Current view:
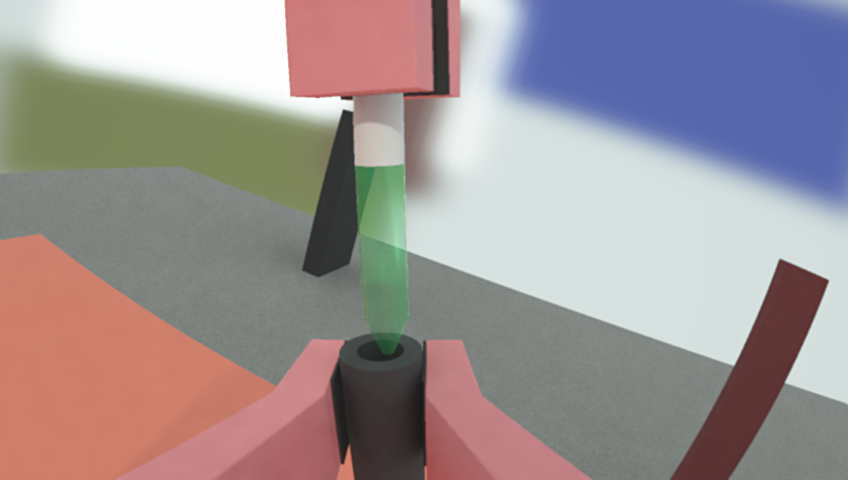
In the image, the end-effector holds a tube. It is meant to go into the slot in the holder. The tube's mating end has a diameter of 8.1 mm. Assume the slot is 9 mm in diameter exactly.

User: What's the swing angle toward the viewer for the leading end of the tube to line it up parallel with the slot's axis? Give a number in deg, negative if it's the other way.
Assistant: +0.5

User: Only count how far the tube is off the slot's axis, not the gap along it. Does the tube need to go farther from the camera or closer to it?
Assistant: Farther from the camera, by 1.2 mm.

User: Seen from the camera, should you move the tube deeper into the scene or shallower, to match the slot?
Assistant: Deeper
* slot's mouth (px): [380, 350]
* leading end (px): [388, 352]
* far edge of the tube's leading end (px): [388, 349]
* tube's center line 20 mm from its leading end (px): [383, 247]
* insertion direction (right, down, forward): [0.02, 0.97, 0.23]
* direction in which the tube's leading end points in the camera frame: [0.02, 0.97, 0.24]

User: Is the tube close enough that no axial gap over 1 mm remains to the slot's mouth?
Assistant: yes
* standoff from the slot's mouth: 0.2 mm
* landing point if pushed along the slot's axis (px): [388, 352]
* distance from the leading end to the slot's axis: 1.8 mm
